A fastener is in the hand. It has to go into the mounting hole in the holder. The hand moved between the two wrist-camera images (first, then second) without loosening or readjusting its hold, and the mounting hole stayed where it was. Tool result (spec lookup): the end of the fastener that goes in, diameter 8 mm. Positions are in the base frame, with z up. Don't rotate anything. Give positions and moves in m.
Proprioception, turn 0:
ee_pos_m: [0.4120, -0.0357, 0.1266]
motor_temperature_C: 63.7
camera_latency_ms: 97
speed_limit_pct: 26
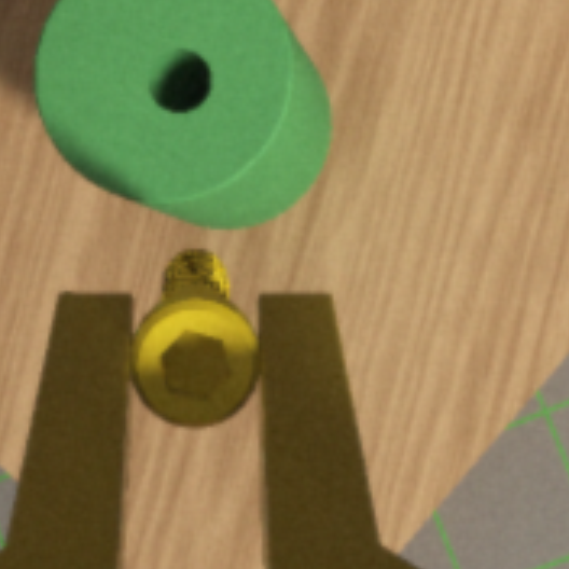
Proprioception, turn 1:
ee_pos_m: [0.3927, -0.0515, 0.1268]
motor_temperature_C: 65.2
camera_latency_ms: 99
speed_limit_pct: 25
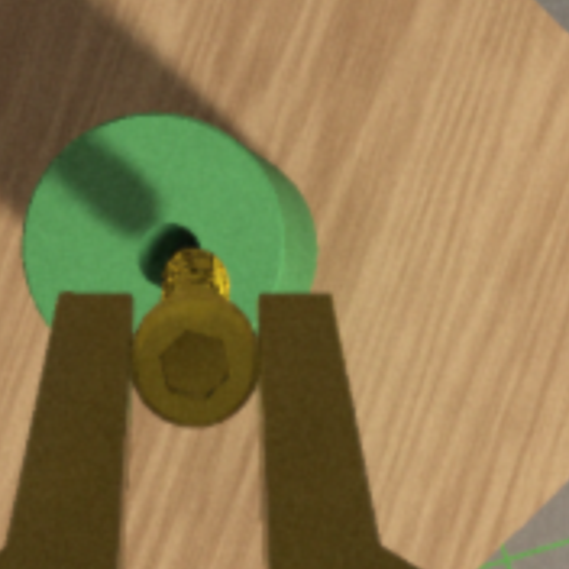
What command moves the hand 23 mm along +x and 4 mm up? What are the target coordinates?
[0.4157, -0.0515, 0.1308]
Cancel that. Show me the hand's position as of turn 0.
[0.4120, -0.0357, 0.1266]
